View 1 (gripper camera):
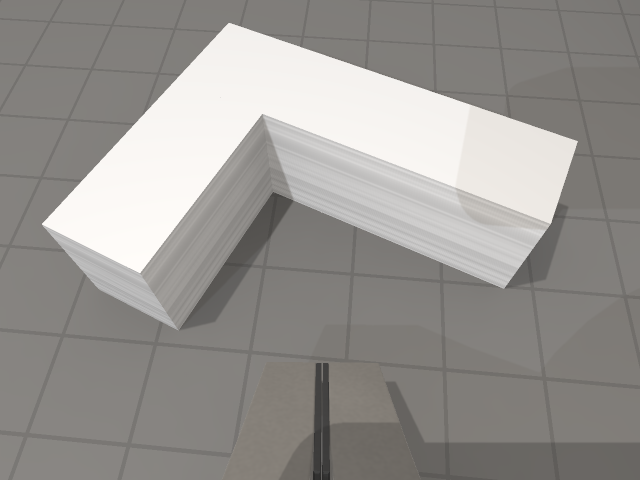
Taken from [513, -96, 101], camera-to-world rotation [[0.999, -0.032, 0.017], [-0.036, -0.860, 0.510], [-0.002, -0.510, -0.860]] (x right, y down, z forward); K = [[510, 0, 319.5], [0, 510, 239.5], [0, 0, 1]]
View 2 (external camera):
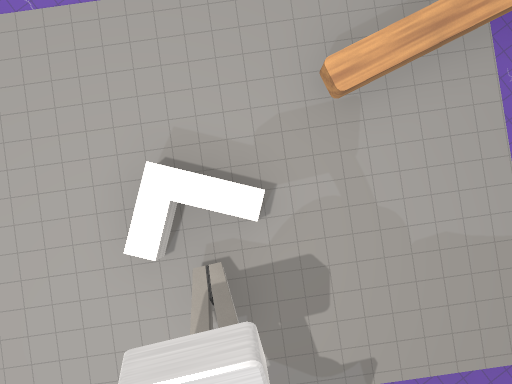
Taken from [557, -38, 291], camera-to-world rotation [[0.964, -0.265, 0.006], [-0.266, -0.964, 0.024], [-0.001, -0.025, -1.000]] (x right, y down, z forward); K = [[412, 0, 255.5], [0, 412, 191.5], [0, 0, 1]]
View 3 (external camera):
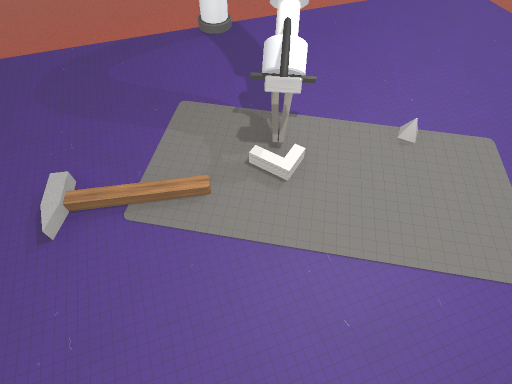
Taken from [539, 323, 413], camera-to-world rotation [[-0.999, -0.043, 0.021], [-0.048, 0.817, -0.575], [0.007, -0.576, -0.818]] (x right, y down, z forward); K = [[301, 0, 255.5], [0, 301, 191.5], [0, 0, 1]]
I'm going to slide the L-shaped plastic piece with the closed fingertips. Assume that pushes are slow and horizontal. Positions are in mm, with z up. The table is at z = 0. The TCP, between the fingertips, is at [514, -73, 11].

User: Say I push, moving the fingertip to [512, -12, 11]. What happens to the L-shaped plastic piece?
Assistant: It slides, and turns counterclockwise by about 25° (seen from above).
